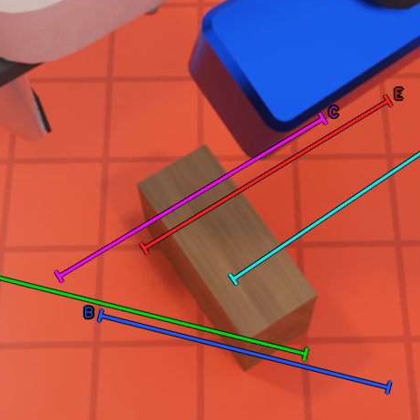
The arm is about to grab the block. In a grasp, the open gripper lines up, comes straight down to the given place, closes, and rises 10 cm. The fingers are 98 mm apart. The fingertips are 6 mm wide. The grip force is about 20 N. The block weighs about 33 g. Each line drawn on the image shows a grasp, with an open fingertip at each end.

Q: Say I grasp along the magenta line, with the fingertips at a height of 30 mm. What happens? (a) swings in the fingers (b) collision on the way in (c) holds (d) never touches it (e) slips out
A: c
